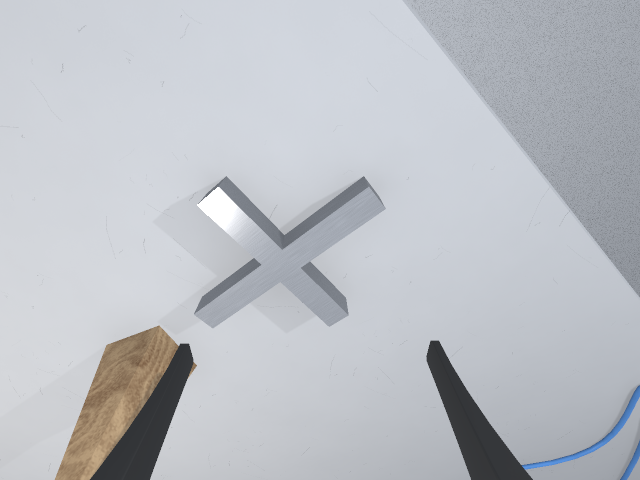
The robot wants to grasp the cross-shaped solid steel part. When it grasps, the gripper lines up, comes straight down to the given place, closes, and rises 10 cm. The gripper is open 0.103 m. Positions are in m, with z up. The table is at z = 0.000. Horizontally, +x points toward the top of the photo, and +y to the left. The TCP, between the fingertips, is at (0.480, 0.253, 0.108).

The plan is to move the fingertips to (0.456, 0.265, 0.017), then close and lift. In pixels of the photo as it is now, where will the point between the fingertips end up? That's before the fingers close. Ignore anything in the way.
(294, 273)

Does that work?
Yes

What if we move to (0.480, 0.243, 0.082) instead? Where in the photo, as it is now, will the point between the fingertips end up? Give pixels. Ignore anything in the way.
(331, 308)

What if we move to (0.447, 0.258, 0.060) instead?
(303, 324)
